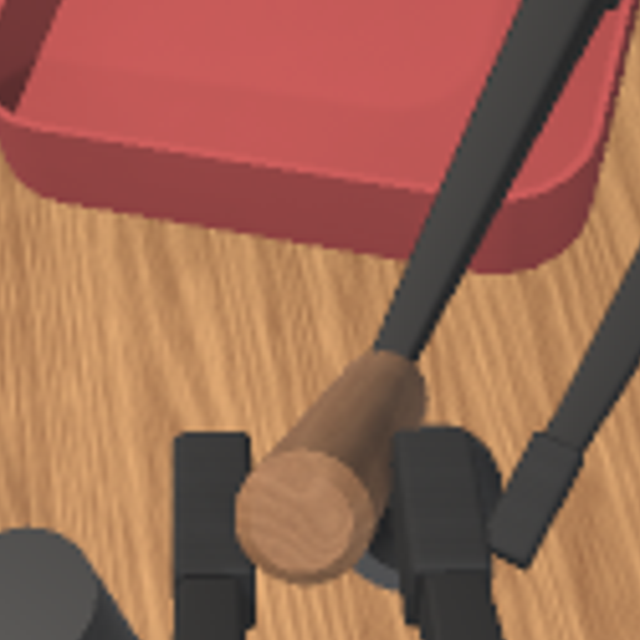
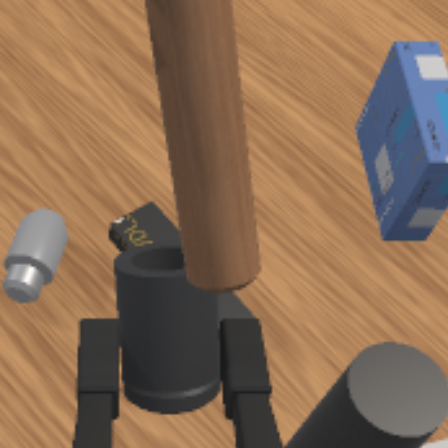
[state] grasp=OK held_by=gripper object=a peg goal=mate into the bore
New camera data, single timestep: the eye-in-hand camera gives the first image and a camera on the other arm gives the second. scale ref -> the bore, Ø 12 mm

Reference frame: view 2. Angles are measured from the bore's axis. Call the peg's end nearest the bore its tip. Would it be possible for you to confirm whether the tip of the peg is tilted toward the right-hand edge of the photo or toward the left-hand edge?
It is tilted toward the right-hand edge.
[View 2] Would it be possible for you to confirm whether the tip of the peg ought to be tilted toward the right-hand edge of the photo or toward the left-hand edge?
It ought to be tilted toward the left-hand edge.
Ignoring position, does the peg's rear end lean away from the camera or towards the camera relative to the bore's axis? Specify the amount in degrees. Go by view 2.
2.9° towards
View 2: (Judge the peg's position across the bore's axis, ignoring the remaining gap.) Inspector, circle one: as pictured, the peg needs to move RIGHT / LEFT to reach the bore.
Left
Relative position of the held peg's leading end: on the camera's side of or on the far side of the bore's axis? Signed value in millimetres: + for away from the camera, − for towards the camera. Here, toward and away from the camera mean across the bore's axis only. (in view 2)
-13.4
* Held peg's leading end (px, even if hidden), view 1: (382, 396)
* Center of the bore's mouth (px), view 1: (402, 523)
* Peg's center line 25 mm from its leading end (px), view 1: (361, 428)
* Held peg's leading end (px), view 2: (224, 281)
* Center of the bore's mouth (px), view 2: (165, 258)
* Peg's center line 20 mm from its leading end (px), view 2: (208, 158)
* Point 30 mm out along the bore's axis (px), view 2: (157, 80)
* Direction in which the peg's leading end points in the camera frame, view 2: [0.18, 0.88, 0.44]
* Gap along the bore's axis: 0.6 mm
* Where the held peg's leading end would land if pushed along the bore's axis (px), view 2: (225, 285)
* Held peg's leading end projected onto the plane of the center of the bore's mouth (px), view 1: (383, 395)
